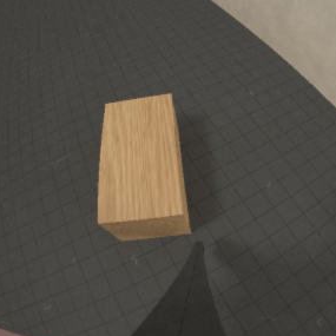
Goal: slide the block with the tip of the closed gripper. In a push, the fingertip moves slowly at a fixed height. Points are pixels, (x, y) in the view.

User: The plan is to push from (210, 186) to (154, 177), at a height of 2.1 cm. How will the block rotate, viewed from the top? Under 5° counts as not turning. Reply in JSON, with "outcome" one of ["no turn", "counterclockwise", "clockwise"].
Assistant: {"outcome": "clockwise"}
